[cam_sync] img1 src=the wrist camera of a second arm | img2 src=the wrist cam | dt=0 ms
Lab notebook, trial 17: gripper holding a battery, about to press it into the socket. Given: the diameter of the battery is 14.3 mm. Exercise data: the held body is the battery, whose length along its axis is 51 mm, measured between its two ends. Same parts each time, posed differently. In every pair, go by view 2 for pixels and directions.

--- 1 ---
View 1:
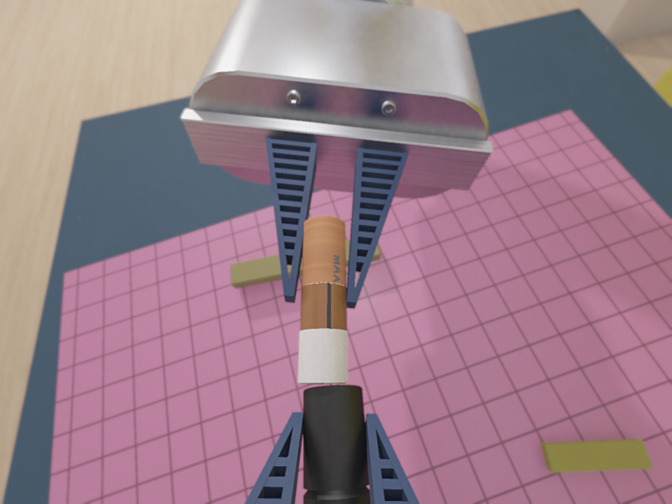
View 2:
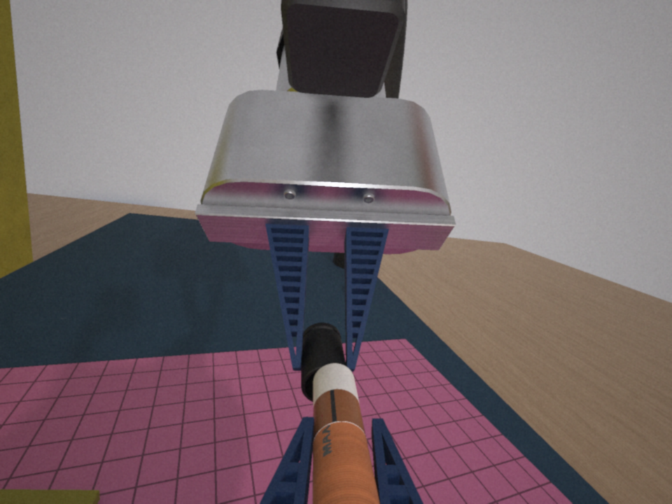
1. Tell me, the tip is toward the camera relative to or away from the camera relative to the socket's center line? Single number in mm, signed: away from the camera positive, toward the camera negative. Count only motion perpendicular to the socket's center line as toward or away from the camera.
-3
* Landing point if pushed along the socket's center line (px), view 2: (333, 378)

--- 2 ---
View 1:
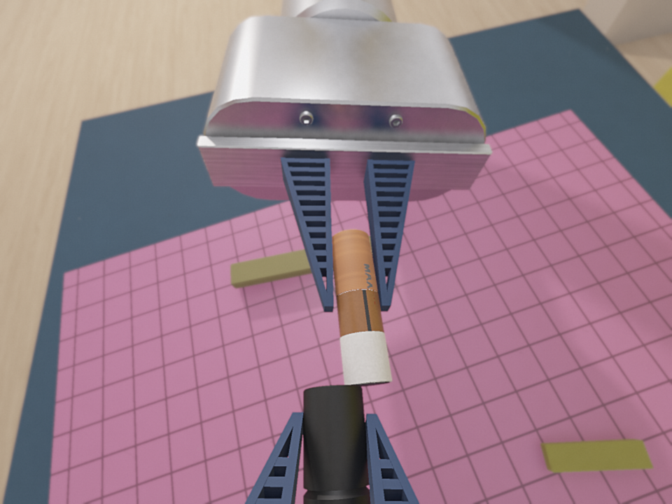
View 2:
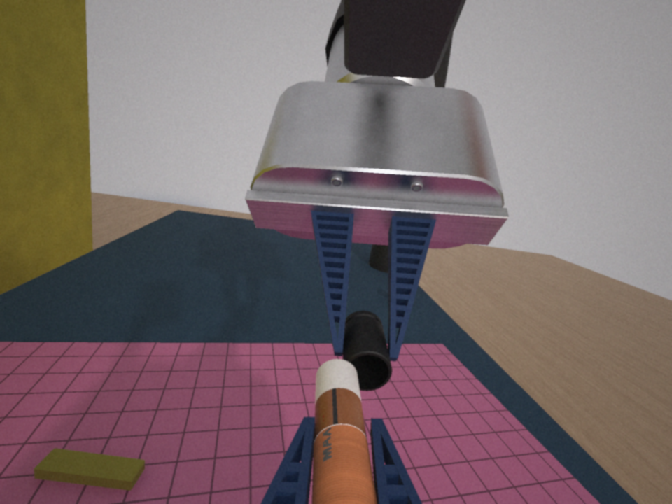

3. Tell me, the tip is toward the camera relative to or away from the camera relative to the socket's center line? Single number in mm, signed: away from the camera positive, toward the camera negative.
+1
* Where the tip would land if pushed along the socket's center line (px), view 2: (336, 374)
